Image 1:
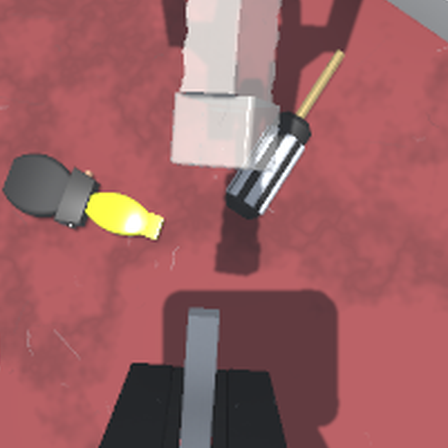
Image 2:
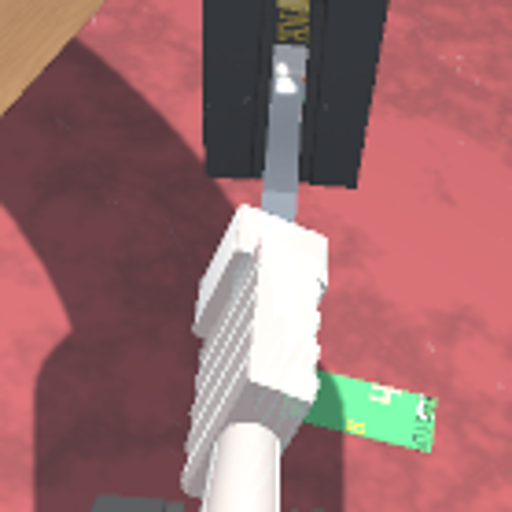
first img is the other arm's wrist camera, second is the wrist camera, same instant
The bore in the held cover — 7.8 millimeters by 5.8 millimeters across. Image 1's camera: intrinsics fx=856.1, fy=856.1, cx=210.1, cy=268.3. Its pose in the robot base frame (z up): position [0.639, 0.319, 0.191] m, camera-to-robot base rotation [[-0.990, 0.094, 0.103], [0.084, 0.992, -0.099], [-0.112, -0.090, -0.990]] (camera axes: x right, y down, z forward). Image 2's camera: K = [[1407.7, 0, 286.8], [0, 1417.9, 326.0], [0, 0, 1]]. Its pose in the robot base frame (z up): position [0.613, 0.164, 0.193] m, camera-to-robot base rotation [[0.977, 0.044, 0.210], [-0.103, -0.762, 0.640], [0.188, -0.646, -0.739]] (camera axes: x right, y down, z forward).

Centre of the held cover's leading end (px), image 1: (223, 167)
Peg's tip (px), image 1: (204, 312)
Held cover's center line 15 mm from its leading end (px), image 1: (231, 70)
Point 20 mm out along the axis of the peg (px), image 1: (212, 194)
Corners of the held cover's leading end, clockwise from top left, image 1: (168, 163), (248, 169), (275, 172), (202, 166)
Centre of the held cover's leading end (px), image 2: (263, 262)
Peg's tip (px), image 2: (278, 213)
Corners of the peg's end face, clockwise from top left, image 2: (262, 190), (297, 193), (293, 235), (259, 232)
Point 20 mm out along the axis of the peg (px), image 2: (273, 288)
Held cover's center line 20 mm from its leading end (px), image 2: (254, 357)
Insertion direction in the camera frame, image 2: [0.03, -0.58, 0.81]
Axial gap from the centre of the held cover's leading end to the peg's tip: 24.6 mm
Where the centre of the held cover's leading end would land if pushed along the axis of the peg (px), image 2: (271, 169)
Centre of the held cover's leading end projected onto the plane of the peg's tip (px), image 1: (213, 321)
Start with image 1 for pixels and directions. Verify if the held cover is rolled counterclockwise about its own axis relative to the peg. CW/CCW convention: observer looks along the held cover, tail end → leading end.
No
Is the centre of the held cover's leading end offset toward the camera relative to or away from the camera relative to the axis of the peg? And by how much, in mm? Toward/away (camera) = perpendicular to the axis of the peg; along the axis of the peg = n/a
7.2 mm toward
